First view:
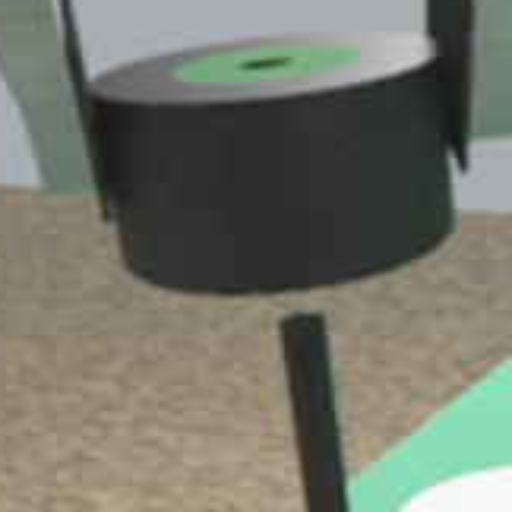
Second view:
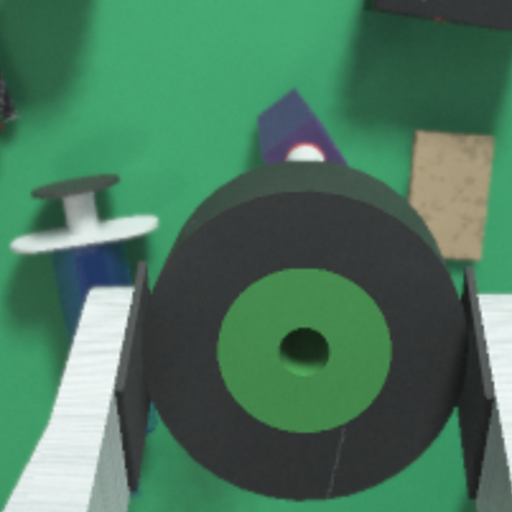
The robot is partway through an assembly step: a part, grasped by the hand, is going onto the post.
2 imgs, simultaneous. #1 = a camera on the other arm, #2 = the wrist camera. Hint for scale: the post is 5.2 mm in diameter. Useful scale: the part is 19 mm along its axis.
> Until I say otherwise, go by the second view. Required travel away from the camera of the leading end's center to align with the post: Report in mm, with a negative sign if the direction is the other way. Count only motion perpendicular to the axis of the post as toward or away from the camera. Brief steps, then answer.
The second view: leading end at [305, 299], post at [301, 325]
The first view: leading end at [290, 244], post at [301, 320]
Let g be the gap along the axis, d the offset away from the second view's camera, and s the offset to the right in the second view
s ≈ 0.4 mm
In the second view it looks -3.3 mm out along the axis: 0.33 g + 0.95 d = -3.3
In the first view it looks 8.3 mm out along the axis: 0.95 g - 0.32 d + 0.03 s = 8.3
Solving: g = 6.8 mm, d = -5.8 mm
=> +5.8
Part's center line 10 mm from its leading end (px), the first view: [277, 151]
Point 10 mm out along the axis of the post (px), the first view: [289, 228]
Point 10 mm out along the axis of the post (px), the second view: [301, 352]
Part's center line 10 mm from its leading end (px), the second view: [304, 325]
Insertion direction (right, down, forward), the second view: [0.03, -0.25, 0.97]
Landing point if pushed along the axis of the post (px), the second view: [305, 283]
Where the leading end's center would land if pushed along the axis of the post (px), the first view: [298, 303]
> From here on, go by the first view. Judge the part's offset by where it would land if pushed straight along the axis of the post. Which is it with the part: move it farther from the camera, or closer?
Move it closer to the camera, 5.8 mm.
